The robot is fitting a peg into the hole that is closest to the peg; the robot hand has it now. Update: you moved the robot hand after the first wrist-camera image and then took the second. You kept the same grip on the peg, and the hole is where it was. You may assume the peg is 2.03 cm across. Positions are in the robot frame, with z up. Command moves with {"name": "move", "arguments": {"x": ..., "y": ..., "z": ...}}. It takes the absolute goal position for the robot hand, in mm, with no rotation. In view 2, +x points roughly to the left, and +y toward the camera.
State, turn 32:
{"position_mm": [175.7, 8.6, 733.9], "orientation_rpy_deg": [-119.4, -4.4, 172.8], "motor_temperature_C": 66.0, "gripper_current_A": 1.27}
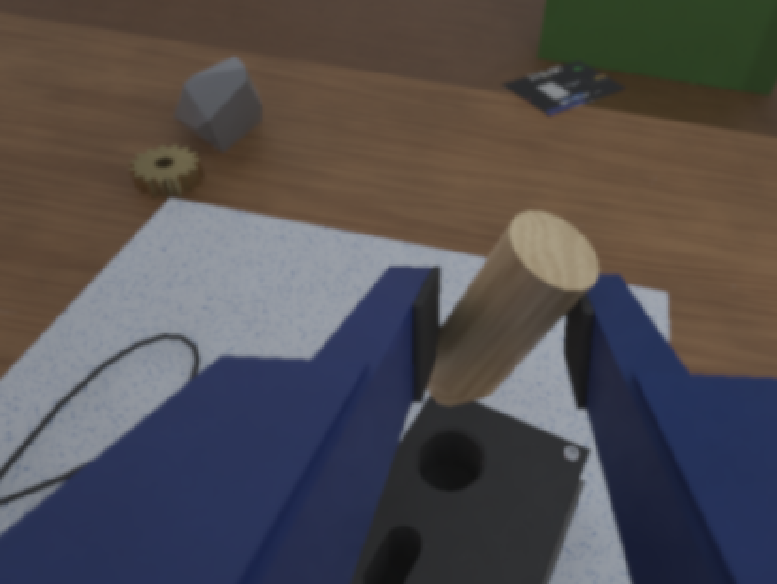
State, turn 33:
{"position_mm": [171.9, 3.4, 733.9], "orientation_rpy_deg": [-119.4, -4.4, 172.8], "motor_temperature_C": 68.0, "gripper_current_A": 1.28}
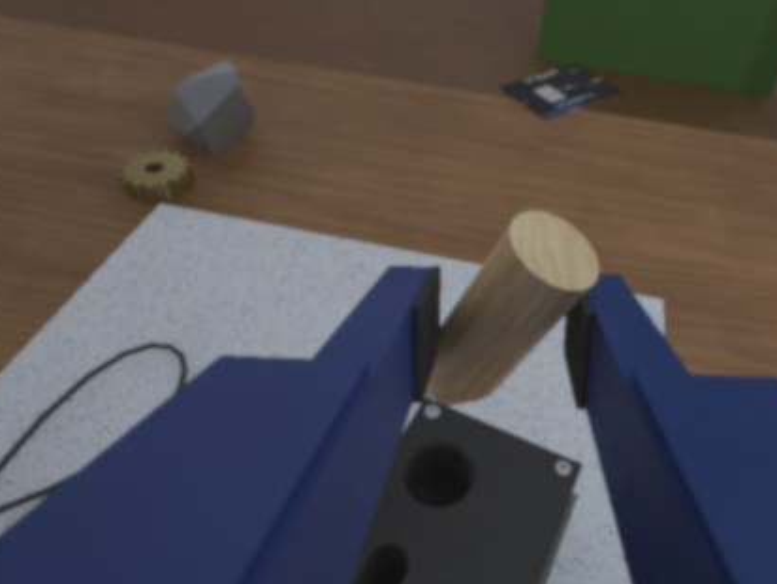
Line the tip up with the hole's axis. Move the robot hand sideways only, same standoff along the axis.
{"name": "move", "arguments": {"x": 172.5, "y": 3.3, "z": 733.9}}
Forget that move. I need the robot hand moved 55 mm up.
{"name": "move", "arguments": {"x": 171.9, "y": 3.4, "z": 788.9}}
